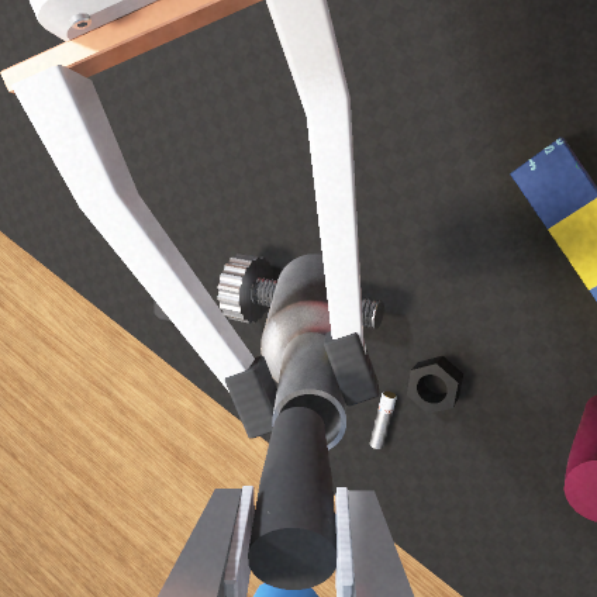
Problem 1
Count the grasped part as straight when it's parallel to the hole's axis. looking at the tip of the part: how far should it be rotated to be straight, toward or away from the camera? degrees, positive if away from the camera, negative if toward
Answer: +8°

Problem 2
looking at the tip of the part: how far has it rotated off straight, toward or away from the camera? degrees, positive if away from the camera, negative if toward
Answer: -8°

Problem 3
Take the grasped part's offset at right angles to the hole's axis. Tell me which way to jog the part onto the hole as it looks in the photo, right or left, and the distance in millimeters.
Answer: Right, 3 millimeters

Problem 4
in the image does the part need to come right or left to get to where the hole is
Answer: right

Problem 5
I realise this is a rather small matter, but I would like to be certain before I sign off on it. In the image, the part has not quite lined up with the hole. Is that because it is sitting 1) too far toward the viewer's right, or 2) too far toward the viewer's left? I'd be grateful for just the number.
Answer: 2
